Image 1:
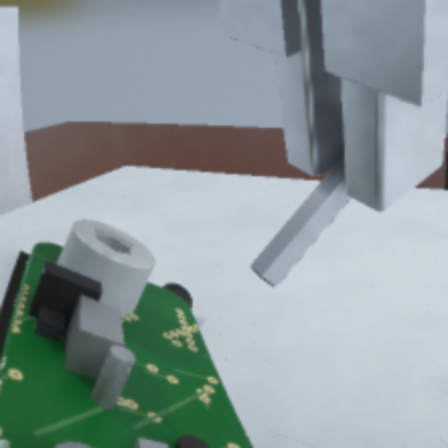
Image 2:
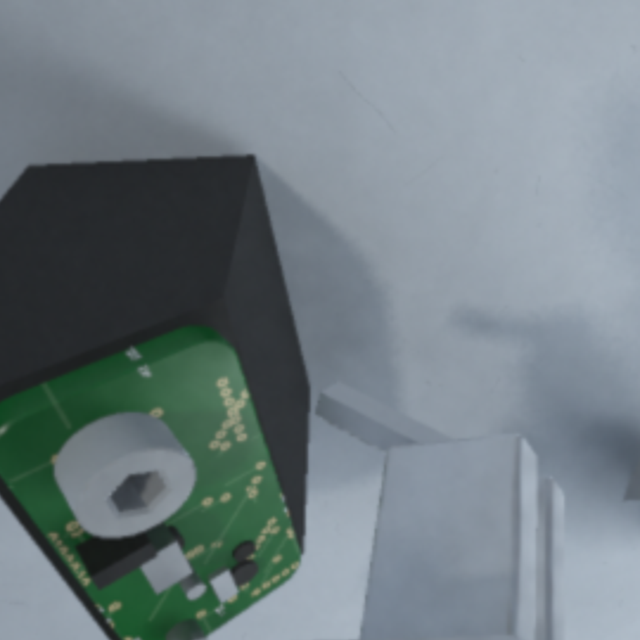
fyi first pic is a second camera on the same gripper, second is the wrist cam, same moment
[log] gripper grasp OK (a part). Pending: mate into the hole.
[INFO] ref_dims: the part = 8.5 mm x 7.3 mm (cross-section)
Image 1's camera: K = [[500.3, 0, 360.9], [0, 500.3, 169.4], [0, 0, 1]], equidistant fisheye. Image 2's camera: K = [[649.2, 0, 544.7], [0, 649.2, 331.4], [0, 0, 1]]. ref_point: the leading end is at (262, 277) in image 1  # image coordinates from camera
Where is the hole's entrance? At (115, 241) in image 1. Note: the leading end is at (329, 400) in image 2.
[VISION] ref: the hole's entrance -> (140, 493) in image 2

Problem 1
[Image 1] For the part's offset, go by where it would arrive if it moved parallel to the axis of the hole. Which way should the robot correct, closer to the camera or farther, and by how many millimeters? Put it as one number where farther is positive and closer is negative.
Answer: -13.5 mm
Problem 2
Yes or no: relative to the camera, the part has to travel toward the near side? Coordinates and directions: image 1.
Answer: Yes
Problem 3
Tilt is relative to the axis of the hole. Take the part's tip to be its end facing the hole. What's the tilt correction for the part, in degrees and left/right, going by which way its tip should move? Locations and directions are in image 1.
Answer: 13° right
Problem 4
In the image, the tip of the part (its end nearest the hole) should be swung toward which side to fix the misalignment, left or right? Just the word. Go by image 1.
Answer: right
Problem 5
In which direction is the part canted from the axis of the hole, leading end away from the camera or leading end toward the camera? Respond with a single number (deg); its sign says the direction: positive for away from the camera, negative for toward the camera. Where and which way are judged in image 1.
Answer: -5
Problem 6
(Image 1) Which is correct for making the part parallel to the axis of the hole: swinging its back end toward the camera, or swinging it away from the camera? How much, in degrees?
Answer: Toward, 5°
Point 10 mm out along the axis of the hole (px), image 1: (136, 196)
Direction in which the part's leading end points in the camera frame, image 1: [-0.63, 0.75, -0.18]
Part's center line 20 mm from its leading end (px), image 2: (411, 443)
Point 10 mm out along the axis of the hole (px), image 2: (164, 531)
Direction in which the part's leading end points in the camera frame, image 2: [-0.86, -0.35, 0.37]
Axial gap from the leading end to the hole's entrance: 0.41 cm
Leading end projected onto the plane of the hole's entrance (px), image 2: (318, 389)
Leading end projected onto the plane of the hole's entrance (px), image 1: (254, 293)
